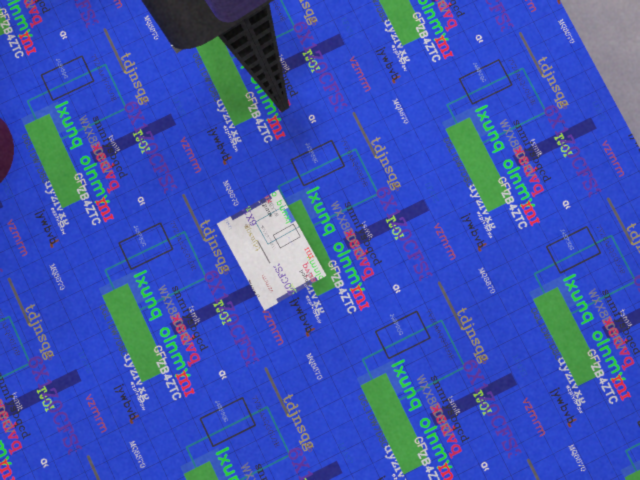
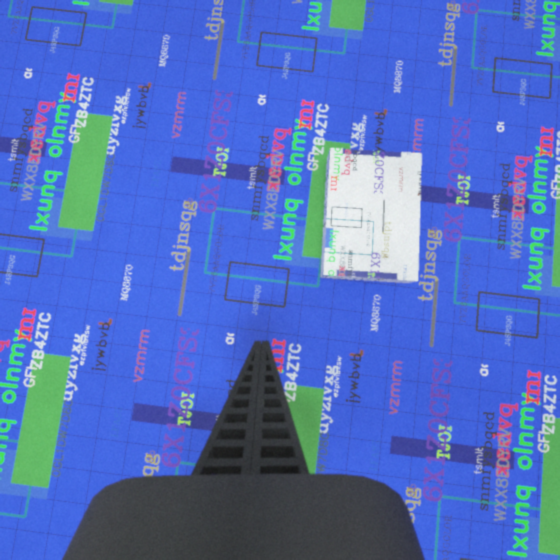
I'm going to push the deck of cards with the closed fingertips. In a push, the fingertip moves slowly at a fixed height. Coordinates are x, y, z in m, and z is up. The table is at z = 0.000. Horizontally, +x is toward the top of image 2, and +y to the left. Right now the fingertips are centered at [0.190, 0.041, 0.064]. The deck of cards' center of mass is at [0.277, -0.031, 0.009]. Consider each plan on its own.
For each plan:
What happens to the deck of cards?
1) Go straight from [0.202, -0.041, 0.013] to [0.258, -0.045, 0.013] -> It slides, and turns counterclockwise by about 15° (seen from above).
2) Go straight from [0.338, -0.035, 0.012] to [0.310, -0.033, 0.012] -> It slides along with almost no turn.
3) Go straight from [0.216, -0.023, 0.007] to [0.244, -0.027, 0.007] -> It slides along with almost no turn.
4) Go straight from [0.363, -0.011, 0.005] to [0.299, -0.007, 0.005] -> It slides, and turns counterclockwise by about 25° (seen from above).
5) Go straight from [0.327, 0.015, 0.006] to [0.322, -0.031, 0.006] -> It slides, and turns clockwise by about 30° (seen from above).
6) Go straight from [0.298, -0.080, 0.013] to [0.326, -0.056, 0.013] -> It slides, and turns counterclockwise by about 15° (seen from above).
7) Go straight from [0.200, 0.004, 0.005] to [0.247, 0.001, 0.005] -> It slides, and turns clockwise by about 10° (seen from above).
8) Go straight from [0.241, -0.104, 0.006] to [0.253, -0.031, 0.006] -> It slides, and turns clockwise by about 25° (seen from above).
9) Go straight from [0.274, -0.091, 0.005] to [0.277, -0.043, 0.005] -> It slides along with almost no turn.
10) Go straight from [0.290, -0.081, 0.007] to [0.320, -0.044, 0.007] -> It slides, and turns counterclockwise by about 30° (seen from above).
